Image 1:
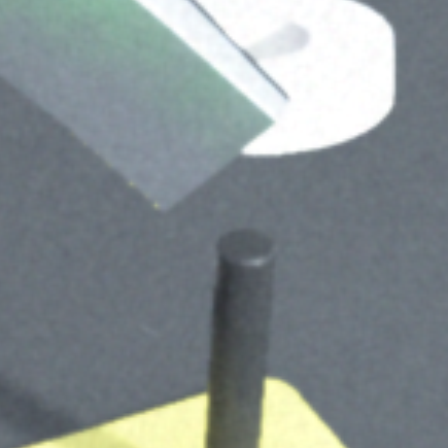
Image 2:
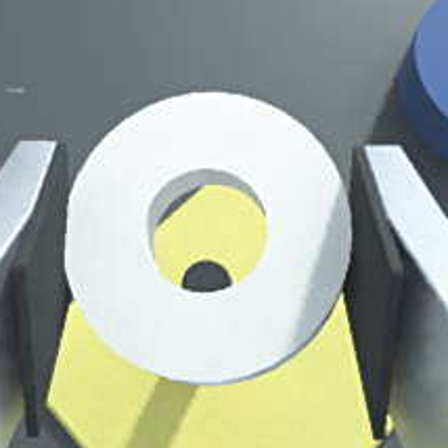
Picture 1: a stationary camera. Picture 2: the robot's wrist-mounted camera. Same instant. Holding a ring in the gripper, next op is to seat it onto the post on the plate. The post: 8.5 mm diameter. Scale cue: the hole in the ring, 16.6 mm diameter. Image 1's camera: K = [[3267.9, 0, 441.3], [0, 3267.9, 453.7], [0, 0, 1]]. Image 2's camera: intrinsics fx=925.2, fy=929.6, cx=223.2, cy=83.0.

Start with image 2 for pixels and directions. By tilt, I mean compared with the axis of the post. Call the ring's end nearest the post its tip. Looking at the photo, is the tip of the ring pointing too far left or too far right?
It's pointing too far right.
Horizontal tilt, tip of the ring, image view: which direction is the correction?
Left
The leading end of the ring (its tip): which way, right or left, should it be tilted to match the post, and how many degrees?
Left, 7.8°
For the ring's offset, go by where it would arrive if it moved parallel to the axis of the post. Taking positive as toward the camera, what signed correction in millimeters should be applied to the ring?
-0.9 mm
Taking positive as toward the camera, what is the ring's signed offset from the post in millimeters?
+0.9 mm
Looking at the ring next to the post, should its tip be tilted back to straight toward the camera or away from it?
Its tip should be tilted back toward the camera.
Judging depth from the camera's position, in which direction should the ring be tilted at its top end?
Away from the camera's position
